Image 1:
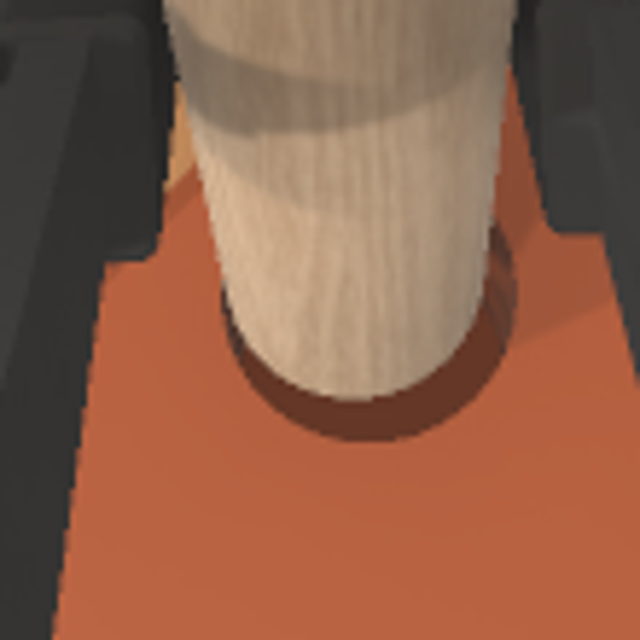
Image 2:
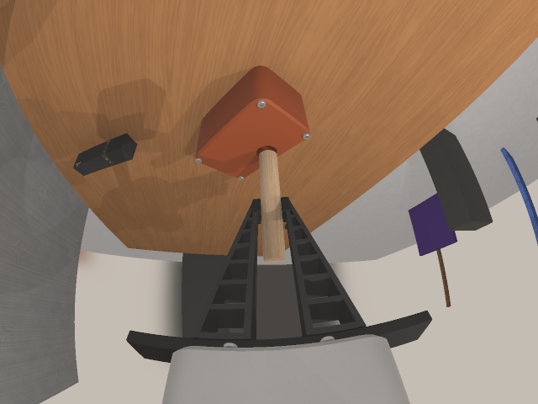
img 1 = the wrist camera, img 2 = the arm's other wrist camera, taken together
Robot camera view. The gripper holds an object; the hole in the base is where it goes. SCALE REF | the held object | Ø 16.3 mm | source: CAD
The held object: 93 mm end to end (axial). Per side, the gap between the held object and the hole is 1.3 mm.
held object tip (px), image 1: [354, 266]
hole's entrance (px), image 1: [369, 292]
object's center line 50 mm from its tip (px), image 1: [341, 11]
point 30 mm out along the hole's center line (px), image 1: [365, 162]
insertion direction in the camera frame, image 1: [-0.01, 0.45, 0.89]
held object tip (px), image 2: [267, 155]
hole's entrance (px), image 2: [266, 152]
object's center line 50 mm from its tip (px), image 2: [271, 206]
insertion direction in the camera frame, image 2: [-0.07, -0.90, 0.43]
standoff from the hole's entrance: 3.2 mm
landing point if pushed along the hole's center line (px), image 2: [267, 152]
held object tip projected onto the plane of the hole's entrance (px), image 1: [355, 278]
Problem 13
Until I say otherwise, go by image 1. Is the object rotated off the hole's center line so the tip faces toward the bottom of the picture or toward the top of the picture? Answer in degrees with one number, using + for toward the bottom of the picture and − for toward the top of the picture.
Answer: 0
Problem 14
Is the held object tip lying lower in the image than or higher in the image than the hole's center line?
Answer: higher
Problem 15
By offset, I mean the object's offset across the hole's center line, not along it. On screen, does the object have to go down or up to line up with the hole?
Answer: Down
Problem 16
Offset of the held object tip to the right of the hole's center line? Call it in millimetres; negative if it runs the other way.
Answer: -0.9
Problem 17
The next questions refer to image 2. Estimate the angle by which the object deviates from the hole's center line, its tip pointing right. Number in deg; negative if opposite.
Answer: 0
